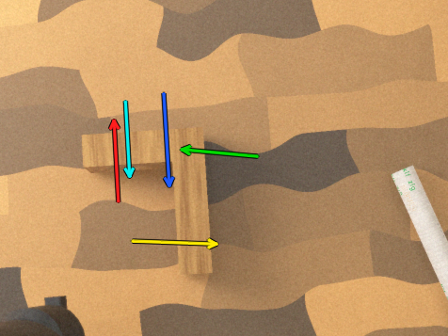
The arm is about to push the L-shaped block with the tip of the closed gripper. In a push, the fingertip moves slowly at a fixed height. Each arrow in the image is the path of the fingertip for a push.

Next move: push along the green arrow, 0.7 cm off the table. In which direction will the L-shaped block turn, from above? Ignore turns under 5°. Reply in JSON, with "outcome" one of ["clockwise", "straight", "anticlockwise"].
{"outcome": "anticlockwise"}
